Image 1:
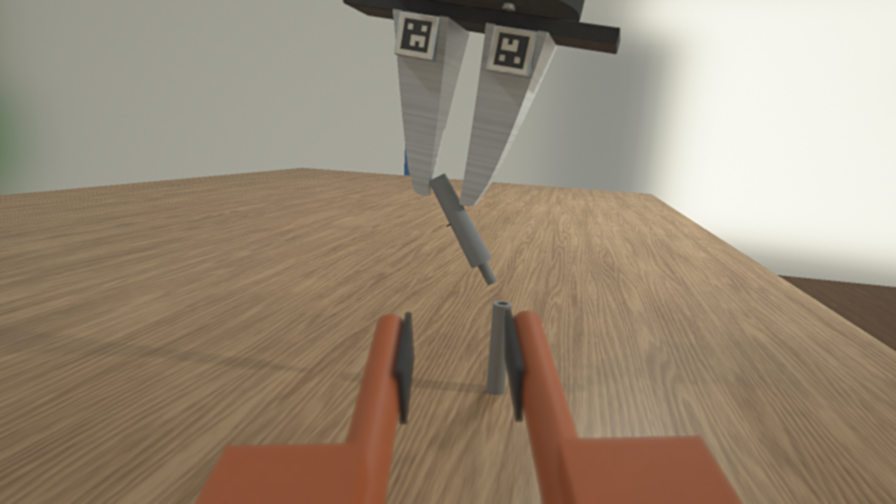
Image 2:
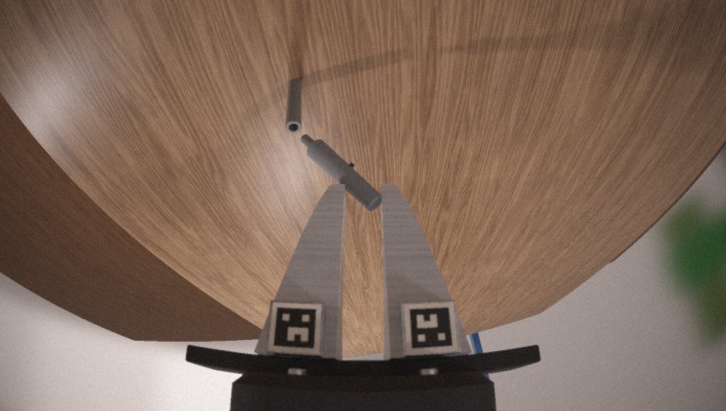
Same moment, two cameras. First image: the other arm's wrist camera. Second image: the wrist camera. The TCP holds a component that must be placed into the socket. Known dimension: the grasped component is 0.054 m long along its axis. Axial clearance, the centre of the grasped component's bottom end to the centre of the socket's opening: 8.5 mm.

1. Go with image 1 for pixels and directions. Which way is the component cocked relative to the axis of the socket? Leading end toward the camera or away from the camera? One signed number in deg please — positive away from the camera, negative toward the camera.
-7
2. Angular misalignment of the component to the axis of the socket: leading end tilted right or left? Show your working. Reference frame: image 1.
Leading end at (492, 283)
50 mm back along its center line: (440, 184)
If it were straight, that would be at (501, 171)
The difference has a component of 60.0 px left
At about 2.27 px/mm, that's 60.0 / 2.27 = 26.4 mm
Its rear end leans asin(26.4 / 50) = 32° that way, so its leading end points right
Answer: right
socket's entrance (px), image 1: (502, 303)
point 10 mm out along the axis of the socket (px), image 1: (504, 282)
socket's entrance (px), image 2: (293, 127)
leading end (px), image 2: (304, 138)
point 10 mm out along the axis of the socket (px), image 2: (293, 140)
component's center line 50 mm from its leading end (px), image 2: (369, 198)
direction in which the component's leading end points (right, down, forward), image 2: [-0.65, -0.62, 0.44]
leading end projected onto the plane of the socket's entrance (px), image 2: (304, 127)
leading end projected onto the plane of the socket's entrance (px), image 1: (491, 301)
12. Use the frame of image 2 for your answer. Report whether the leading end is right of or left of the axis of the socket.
right
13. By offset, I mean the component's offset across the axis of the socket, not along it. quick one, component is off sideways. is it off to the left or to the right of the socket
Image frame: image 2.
to the right
